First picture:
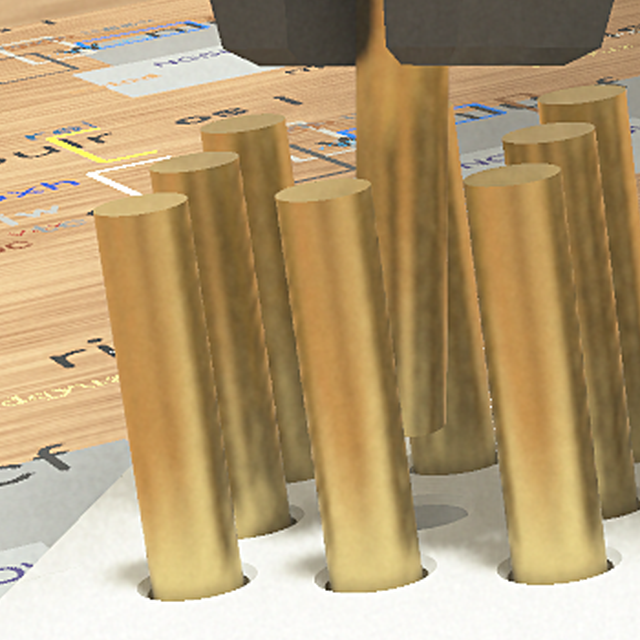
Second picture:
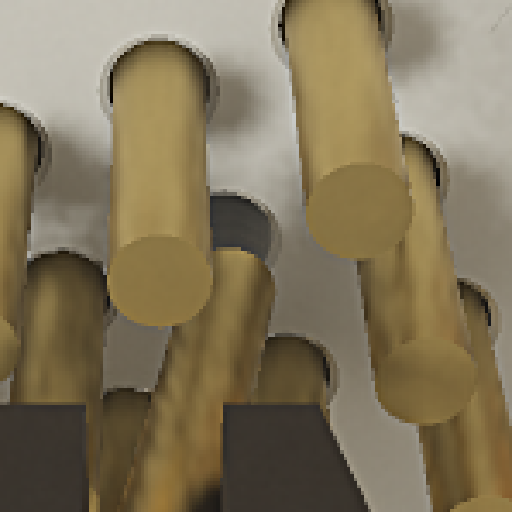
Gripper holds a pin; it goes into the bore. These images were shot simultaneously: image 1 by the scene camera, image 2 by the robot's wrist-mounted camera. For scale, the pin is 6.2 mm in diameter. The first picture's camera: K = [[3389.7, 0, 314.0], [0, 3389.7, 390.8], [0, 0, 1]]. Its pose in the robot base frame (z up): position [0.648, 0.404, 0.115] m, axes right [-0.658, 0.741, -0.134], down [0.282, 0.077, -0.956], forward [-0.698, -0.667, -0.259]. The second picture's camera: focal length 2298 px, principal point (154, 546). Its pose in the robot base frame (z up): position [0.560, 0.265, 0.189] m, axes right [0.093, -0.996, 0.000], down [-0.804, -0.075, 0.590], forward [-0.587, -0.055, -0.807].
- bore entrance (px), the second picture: (223, 241)
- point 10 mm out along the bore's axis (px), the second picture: (227, 313)
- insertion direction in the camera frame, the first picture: [0.13, 0.96, 0.26]
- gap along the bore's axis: 6.6 mm
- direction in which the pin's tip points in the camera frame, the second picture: [0.16, -0.59, 0.80]
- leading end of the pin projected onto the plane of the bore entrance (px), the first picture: (413, 511)
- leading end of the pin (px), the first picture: (401, 421)
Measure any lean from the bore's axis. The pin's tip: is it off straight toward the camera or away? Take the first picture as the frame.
Away, by 5°.
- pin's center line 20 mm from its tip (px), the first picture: (402, 141)
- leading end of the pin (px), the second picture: (230, 288)
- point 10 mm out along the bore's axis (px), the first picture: (398, 374)
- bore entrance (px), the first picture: (417, 512)
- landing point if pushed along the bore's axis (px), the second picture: (228, 241)
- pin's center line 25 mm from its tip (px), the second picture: (176, 496)
